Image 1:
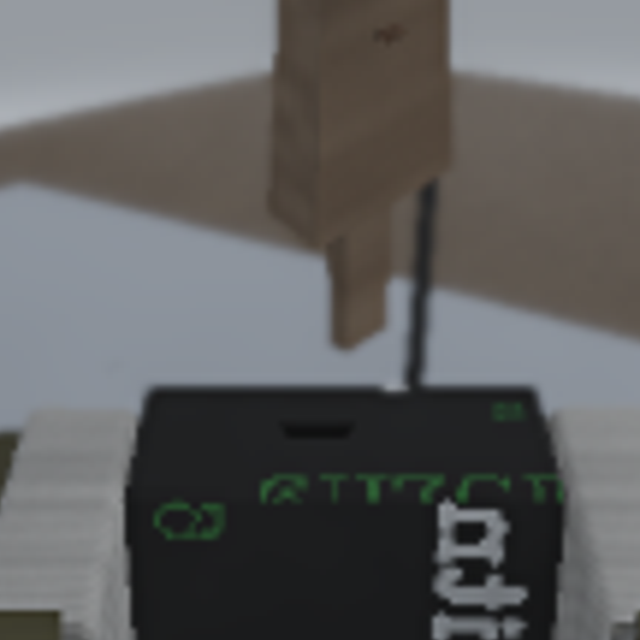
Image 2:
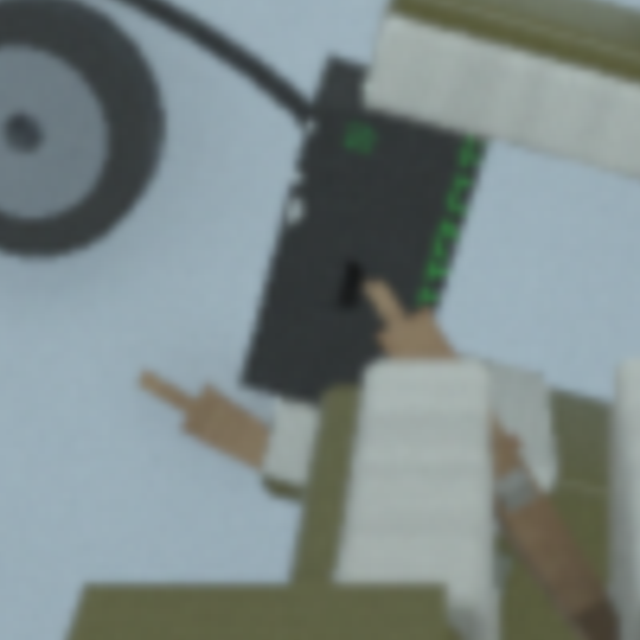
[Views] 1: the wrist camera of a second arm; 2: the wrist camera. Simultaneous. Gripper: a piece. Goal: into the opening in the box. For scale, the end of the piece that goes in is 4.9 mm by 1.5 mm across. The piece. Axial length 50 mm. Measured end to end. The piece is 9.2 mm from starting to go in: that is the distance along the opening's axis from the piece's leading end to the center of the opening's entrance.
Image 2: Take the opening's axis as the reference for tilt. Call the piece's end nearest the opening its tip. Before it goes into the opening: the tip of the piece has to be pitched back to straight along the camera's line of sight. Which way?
Away from the lens

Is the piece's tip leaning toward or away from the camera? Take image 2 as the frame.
It's leaning toward the camera.

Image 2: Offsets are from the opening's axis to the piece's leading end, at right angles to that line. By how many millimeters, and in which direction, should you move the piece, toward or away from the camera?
2.7 mm away from the camera

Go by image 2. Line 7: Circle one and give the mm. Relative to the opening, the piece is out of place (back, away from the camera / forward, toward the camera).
Forward, toward the camera, 2.7 mm

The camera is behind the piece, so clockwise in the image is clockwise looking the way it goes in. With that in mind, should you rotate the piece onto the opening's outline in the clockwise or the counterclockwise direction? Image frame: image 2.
Rotate it in the clockwise direction.

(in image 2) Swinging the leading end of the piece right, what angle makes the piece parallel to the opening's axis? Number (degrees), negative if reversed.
21

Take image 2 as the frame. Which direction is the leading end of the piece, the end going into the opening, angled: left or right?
left

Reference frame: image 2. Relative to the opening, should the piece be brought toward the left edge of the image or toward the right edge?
It should be brought toward the left edge.

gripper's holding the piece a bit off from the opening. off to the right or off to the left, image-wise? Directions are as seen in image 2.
to the right

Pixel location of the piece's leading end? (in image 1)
(361, 335)

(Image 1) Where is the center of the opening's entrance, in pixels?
(317, 431)

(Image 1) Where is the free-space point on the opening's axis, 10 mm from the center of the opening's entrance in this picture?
(317, 309)

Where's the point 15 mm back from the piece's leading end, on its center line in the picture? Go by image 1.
(362, 173)

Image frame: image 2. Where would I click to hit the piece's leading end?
(383, 301)

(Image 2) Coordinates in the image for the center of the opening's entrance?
(351, 287)

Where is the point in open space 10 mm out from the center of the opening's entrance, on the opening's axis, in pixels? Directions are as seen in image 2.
(344, 326)

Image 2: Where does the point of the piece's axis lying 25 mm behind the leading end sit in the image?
(478, 444)

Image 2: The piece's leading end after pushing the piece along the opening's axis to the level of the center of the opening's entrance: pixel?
(387, 266)

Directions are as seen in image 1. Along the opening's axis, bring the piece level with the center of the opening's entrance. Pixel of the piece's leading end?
(359, 449)
